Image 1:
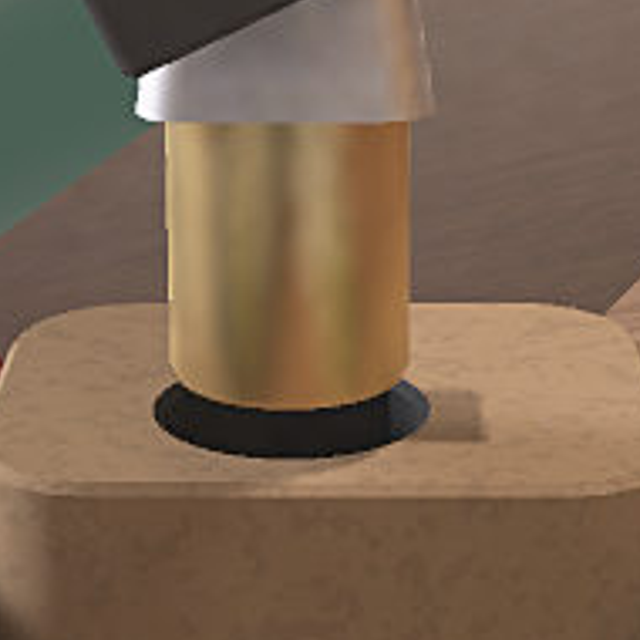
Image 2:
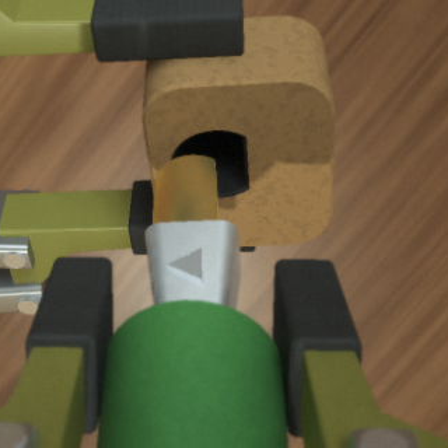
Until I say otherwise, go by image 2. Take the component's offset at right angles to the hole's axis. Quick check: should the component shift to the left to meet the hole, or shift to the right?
It should shift to the right.
